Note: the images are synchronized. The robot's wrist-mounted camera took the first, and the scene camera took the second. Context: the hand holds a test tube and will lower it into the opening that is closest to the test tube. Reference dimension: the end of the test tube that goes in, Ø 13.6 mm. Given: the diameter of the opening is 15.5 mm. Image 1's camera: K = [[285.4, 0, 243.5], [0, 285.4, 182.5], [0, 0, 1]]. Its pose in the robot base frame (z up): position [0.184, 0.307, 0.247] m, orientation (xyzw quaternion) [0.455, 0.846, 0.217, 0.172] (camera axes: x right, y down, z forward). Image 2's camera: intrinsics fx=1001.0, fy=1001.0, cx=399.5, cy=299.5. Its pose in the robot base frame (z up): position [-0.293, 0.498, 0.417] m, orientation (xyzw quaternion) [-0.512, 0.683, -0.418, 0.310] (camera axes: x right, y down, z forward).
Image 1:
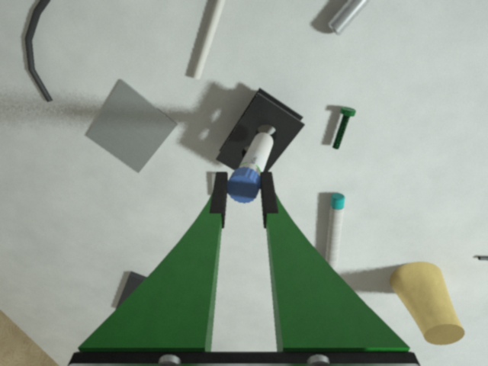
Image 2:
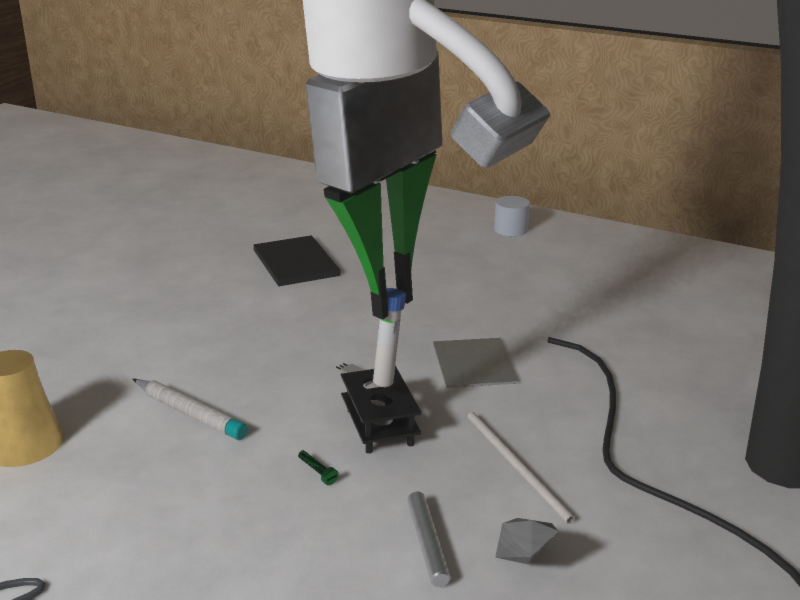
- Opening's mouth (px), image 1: (266, 134)
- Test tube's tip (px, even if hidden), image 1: (263, 141)
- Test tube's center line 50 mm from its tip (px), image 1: (248, 175)
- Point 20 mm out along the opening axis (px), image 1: (265, 145)
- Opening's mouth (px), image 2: (381, 399)
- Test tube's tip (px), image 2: (383, 383)
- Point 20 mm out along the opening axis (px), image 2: (381, 373)
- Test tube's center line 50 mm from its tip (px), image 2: (390, 314)
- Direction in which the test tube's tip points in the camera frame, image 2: [-0.10, 0.92, 0.37]
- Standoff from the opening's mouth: 12 mm
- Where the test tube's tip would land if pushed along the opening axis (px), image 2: (383, 398)
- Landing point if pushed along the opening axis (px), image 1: (264, 134)
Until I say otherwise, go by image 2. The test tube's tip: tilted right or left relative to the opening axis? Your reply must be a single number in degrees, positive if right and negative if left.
-5.8
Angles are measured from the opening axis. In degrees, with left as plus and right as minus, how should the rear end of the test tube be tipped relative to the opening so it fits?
+5.8°
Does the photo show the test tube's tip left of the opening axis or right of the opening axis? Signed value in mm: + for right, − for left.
1
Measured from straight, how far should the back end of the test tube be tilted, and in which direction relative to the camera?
5.3°, toward the camera
